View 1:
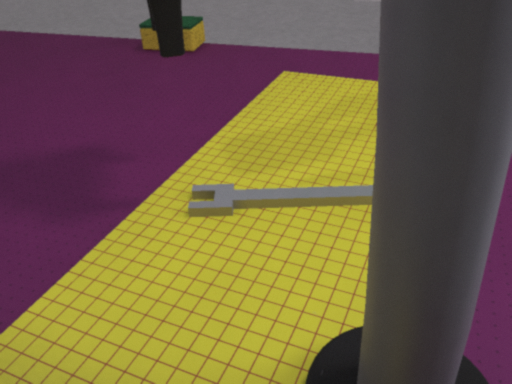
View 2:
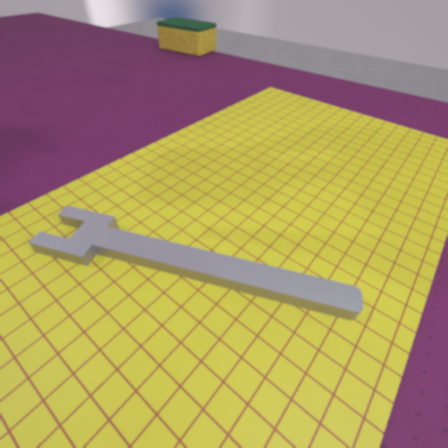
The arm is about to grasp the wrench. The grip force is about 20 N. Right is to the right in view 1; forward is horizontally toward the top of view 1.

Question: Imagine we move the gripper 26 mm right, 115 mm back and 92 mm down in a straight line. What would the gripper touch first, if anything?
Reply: Nothing
